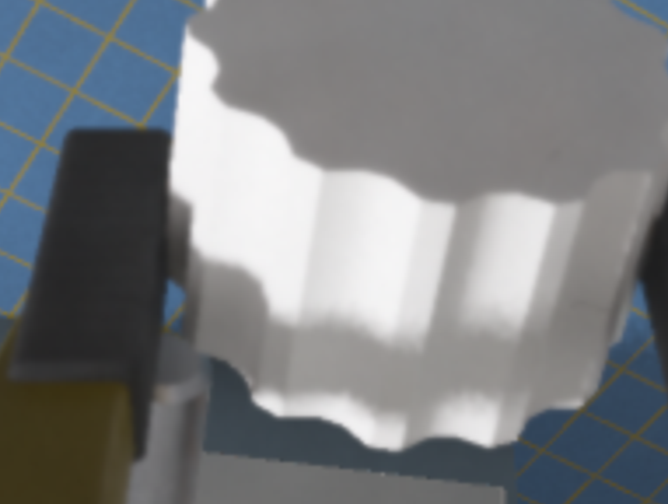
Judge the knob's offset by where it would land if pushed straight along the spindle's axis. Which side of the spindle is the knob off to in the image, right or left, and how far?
Right, 15.8 mm
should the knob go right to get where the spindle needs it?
no
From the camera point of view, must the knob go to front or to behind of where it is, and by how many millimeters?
To front, 5.3 mm
